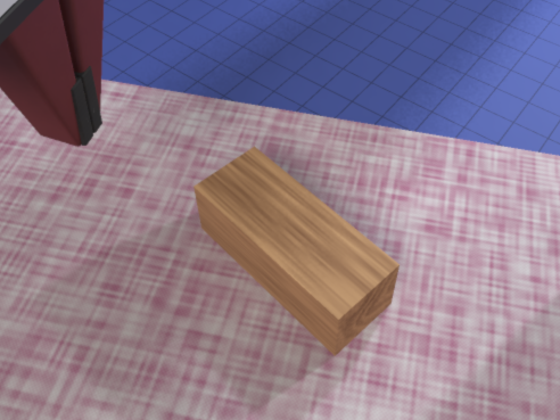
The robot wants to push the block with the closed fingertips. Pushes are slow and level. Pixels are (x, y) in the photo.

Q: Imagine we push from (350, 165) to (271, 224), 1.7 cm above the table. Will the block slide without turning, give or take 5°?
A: No.
